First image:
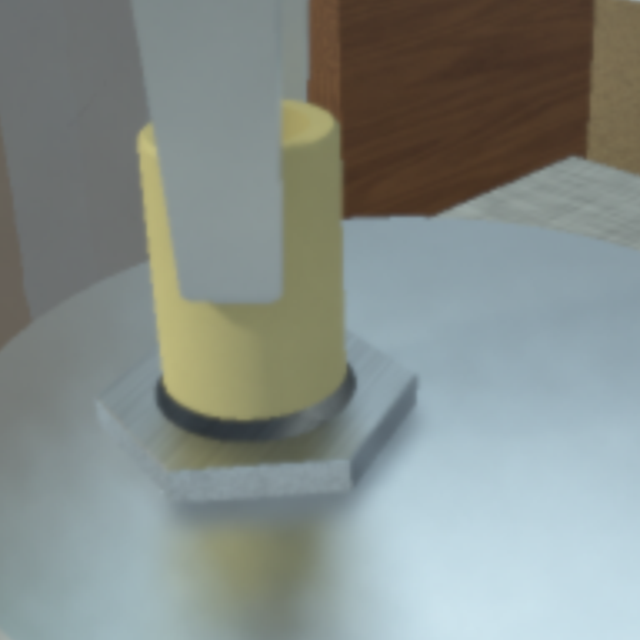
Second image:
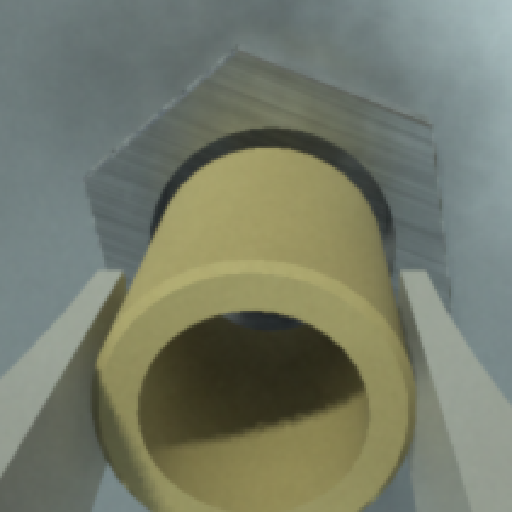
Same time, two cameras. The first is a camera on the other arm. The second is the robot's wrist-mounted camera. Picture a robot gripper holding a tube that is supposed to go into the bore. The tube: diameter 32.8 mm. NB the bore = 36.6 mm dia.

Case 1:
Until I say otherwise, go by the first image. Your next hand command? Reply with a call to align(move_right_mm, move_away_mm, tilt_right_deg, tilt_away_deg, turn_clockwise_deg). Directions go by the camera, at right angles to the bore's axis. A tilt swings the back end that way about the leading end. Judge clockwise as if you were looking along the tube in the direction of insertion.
align(-0.1, 0.4, 0, 0, 0)
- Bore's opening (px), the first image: (255, 384)
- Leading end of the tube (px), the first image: (254, 369)
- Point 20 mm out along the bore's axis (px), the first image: (247, 285)
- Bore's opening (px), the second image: (272, 249)
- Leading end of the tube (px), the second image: (269, 258)
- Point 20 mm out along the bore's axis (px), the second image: (267, 301)
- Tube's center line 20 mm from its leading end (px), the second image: (264, 314)
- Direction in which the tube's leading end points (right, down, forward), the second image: [0.00, -0.37, 0.93]
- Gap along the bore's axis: 0.0035 m
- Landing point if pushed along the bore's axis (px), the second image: (270, 250)
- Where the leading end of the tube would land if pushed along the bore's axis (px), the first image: (256, 386)
